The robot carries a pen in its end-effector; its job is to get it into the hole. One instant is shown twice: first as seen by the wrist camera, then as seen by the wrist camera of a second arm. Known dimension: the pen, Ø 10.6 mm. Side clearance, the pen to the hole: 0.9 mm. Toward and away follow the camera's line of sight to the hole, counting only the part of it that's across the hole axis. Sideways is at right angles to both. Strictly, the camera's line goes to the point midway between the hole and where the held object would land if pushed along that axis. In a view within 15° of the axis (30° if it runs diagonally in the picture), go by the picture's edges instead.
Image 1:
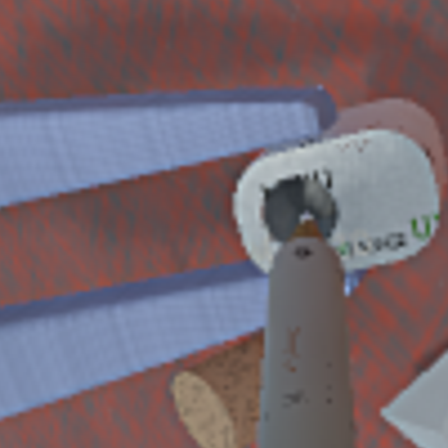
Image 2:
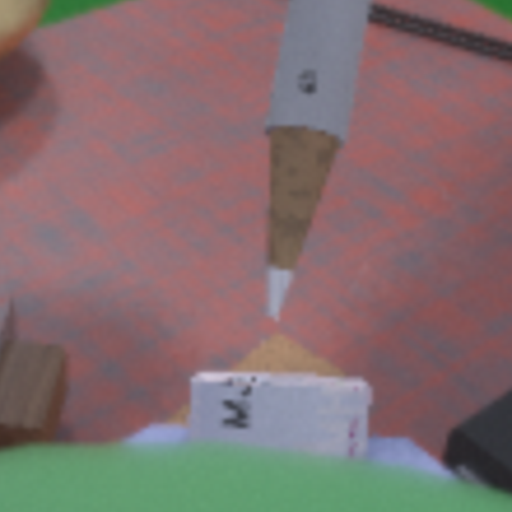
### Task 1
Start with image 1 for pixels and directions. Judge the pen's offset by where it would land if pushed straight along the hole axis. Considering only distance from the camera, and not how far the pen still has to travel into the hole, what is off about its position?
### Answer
It is too close to the camera
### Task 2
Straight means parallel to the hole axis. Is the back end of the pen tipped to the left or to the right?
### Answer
right
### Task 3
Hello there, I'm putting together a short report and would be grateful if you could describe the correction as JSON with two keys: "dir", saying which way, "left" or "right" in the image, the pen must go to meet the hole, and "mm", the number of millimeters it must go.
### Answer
{"dir": "left", "mm": 1.1}
